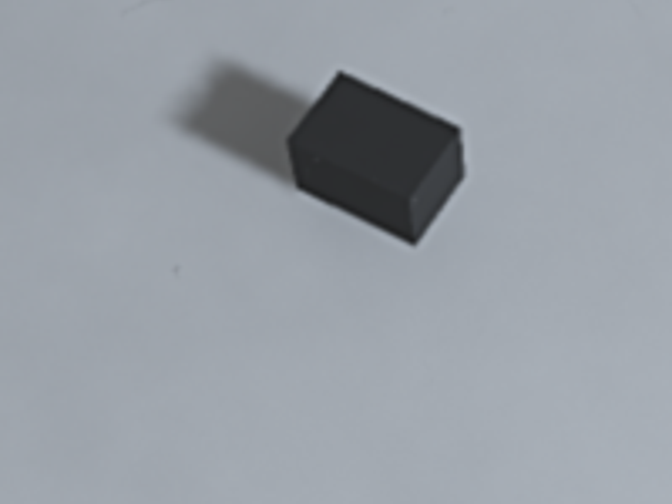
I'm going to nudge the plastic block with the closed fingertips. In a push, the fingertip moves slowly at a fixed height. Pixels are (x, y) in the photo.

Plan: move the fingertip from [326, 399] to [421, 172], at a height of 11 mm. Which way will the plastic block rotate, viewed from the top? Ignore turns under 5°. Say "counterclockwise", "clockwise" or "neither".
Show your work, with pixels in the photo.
In the photo, it goes mostly up.
The center of mass is at [377, 158]. Projected to the push's height, it's at [376, 153].
The push's line passes right of the center of mass.
Pushing up, right of the center of mass, turns it counterclockwise.
Answer: counterclockwise
